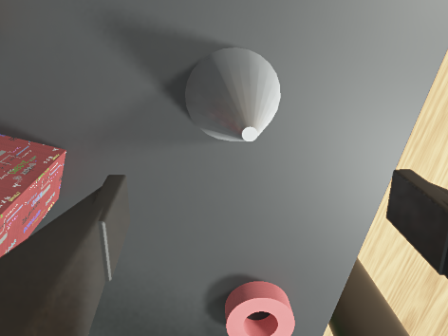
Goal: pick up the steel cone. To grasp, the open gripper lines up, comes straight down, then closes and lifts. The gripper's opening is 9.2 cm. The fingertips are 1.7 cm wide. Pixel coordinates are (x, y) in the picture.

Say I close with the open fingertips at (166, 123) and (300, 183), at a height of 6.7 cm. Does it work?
No.
